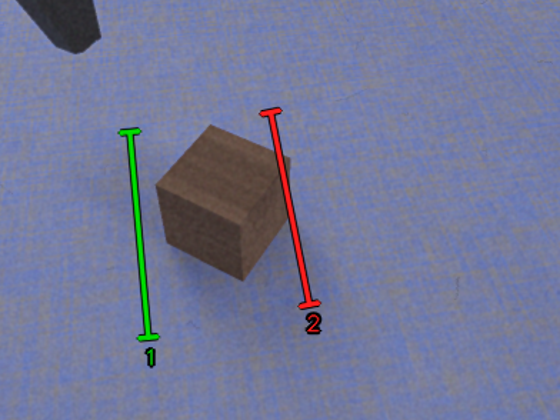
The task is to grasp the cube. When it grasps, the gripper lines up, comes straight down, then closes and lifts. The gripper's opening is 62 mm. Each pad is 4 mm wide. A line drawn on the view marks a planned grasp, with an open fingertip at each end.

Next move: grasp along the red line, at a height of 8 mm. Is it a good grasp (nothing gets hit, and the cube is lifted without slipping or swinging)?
No
